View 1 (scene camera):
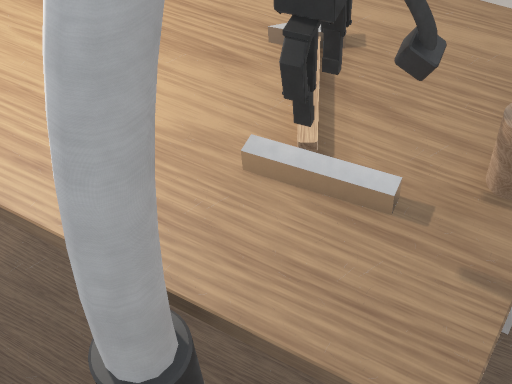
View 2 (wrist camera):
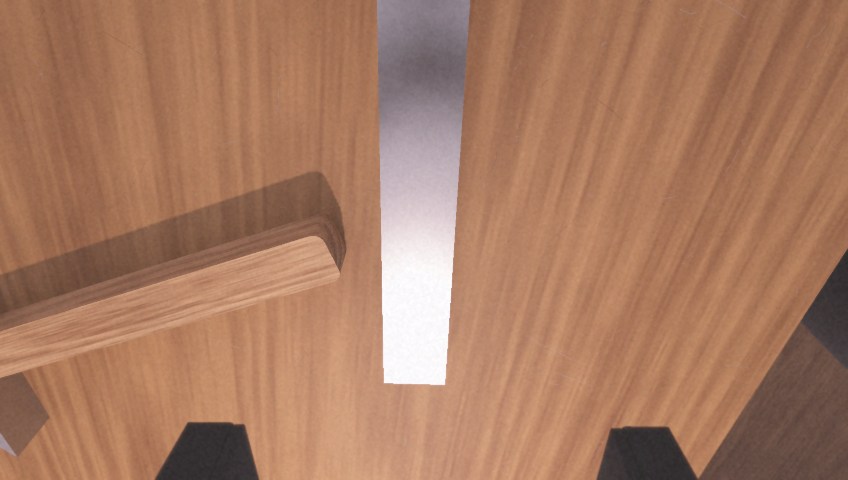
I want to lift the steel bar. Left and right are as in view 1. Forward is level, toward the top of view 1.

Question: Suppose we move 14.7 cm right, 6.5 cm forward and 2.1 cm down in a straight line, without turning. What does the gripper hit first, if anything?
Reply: Nothing
